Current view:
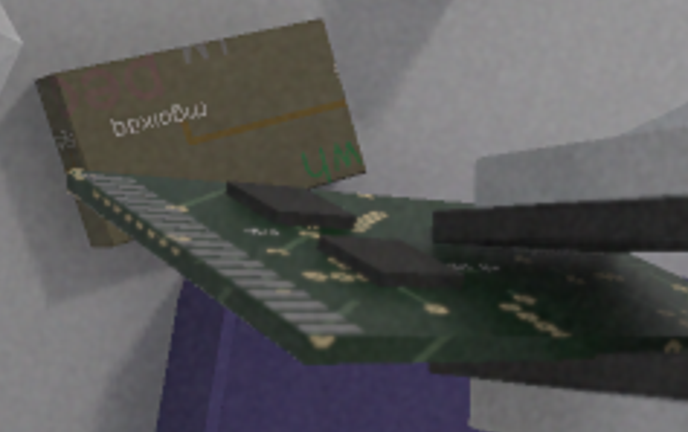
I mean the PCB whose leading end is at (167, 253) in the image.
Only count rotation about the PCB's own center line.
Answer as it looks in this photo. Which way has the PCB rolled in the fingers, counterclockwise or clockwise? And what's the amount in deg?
17 degrees clockwise
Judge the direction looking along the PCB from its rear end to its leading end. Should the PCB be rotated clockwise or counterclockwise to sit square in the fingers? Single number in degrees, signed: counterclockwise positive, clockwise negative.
-17
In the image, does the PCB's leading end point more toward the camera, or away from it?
toward
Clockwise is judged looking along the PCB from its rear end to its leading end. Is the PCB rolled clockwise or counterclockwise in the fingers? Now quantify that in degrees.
17 degrees counterclockwise
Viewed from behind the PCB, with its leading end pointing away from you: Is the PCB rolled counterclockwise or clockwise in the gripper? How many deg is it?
17 degrees counterclockwise
